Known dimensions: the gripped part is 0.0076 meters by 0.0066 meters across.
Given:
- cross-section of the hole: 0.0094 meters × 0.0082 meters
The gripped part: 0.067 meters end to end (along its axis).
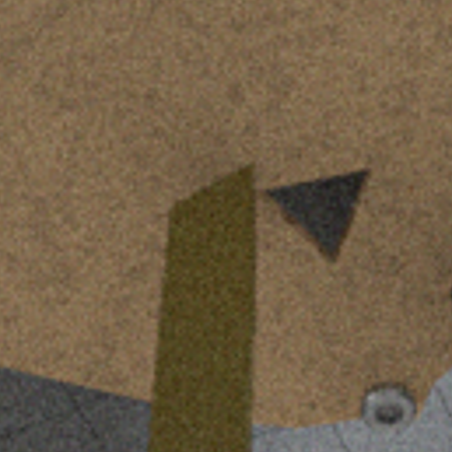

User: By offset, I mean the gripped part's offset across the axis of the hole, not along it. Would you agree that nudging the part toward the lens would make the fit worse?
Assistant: Yes

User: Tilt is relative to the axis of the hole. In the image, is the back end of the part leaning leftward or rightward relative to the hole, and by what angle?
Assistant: Leftward, 2°

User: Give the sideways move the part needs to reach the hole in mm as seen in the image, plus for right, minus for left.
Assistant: +7 mm

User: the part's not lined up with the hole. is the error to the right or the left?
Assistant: to the left

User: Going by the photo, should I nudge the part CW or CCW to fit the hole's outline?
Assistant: Nudge it 19° CW.

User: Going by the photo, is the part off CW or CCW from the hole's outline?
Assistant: It's off 19° CCW.
